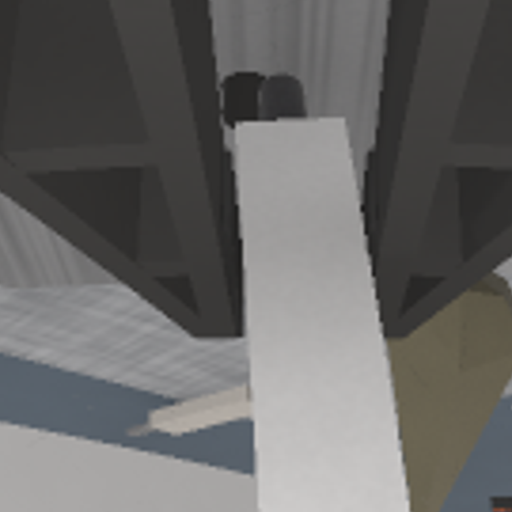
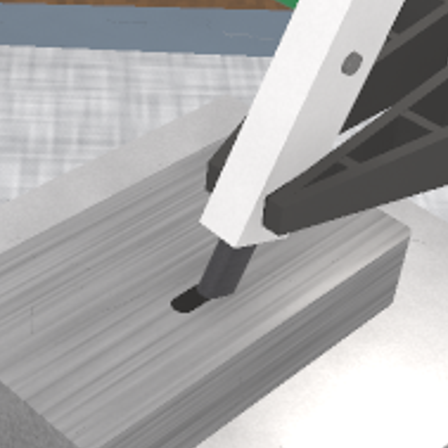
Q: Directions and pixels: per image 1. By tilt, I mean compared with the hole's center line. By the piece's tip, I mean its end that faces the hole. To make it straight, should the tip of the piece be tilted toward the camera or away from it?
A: The tip should be tilted 21° toward the camera.
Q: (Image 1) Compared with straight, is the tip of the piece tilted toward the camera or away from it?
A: The tip is tilted 21° away from the camera.
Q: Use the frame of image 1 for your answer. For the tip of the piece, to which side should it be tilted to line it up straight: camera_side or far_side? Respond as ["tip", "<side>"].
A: ["tip", "camera_side"]
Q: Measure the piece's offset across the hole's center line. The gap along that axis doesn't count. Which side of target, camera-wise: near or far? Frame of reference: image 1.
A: Near.
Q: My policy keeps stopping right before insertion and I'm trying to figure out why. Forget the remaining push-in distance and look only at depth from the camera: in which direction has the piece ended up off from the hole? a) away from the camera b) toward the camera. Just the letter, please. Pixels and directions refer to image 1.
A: b
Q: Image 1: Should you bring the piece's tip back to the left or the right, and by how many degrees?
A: The right, 4°
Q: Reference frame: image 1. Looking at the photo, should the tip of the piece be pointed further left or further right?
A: It should be pointed further right.
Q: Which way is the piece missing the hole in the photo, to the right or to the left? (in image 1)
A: It's missing it to the right.
